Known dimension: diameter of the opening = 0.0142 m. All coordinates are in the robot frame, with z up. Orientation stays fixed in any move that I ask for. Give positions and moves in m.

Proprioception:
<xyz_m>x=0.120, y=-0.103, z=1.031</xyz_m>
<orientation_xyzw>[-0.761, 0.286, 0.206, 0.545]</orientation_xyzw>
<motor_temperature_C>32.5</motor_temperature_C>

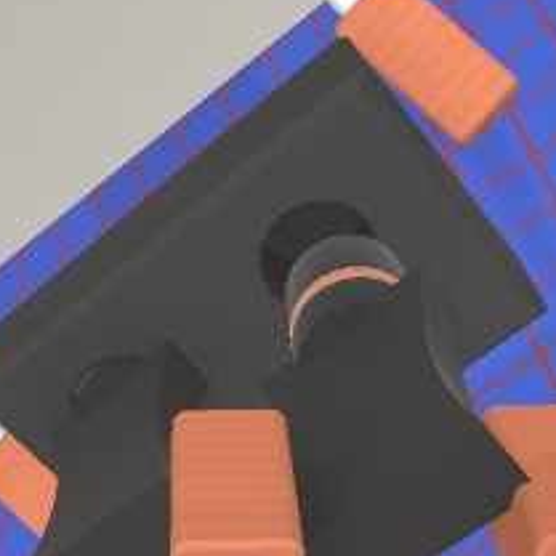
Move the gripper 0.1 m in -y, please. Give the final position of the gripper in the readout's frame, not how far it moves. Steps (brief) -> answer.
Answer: Now at x=0.120, y=-0.103, z=1.031
Move by x=0.000, y=-0.100, z=0.000
x: 0.120 + 0.000 = 0.120
y: -0.103 - 0.100 = -0.203
z: 1.031 + 0.000 = 1.031
Answer: x=0.120, y=-0.203, z=1.031
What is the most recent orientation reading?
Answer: [-0.761, 0.286, 0.206, 0.545]
